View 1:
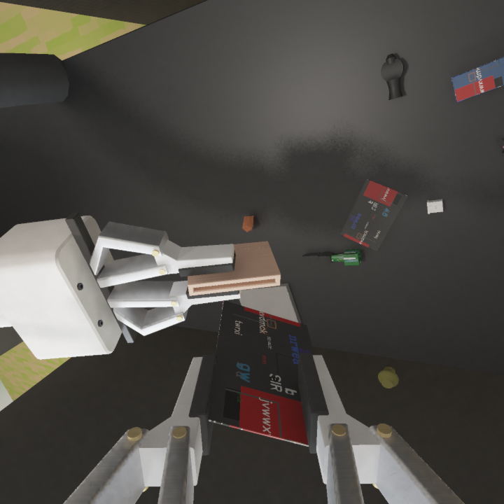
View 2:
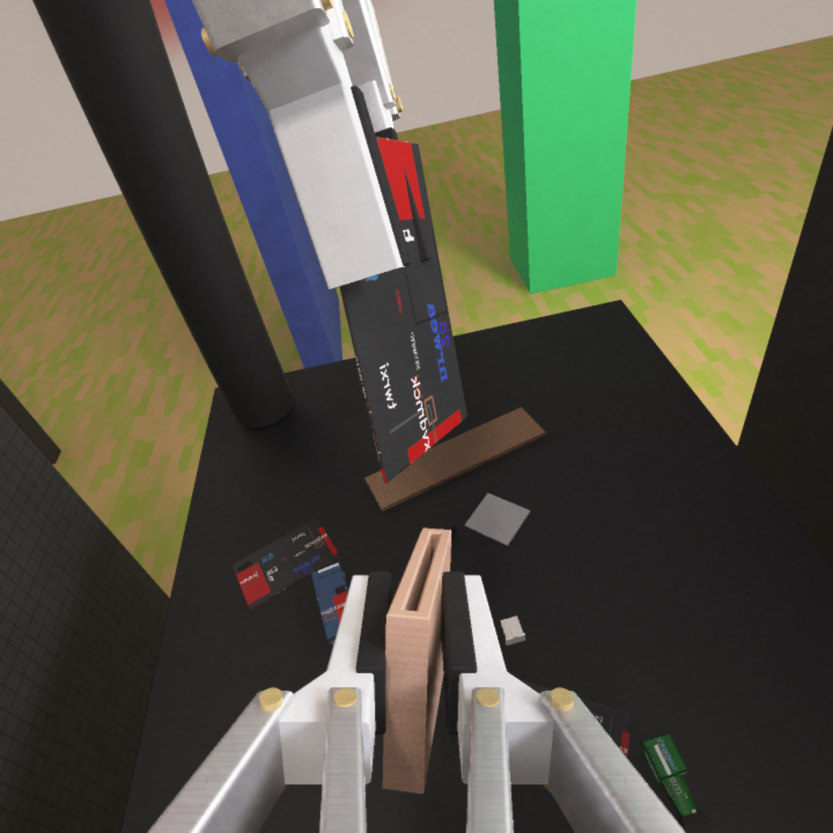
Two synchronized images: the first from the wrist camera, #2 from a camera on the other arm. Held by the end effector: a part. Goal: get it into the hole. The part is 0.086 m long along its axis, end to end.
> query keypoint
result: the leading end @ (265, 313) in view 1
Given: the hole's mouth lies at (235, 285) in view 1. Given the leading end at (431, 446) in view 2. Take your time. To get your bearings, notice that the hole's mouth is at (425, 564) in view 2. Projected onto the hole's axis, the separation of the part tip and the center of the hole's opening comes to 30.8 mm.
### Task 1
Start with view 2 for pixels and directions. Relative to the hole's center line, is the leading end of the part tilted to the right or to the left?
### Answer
Right
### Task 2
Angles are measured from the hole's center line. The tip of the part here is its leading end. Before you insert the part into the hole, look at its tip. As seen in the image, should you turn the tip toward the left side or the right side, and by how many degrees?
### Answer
The left side, 12 degrees
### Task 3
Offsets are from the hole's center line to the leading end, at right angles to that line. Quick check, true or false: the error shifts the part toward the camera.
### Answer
False
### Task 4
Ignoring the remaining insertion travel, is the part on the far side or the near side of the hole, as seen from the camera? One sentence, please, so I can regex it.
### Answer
It is on the far side.
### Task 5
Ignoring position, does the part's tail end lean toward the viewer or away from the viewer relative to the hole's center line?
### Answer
Toward
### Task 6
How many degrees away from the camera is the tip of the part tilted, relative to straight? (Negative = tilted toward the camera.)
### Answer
8°
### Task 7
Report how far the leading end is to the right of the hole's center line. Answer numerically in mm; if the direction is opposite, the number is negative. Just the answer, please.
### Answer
0.7
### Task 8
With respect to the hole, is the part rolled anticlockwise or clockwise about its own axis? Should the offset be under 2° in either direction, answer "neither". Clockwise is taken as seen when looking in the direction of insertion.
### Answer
Clockwise
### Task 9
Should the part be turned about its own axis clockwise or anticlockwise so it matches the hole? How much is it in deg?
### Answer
21° anticlockwise
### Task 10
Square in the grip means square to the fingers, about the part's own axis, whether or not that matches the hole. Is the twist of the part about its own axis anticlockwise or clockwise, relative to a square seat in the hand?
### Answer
Clockwise
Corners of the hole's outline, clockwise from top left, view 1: (193, 288), (275, 279), (275, 282), (194, 291)
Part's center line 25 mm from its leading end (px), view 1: (267, 338)
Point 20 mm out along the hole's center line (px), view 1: (239, 305)
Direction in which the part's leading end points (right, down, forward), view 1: [0.00, -0.39, 0.92]
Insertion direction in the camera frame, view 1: [-0.17, -0.55, 0.82]
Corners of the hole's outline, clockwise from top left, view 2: (431, 531), (440, 532), (416, 609), (403, 608)
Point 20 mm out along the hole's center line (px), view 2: (427, 494)
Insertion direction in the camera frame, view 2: [-0.03, 0.99, 0.13]
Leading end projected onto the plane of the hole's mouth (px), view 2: (428, 545)
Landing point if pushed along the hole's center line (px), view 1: (256, 281)
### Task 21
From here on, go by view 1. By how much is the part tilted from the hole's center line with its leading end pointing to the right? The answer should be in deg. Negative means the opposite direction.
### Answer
7
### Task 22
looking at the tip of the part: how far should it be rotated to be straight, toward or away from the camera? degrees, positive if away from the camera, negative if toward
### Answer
-13°
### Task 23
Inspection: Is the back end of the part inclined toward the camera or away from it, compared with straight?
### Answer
The back end is inclined 13° toward the camera.
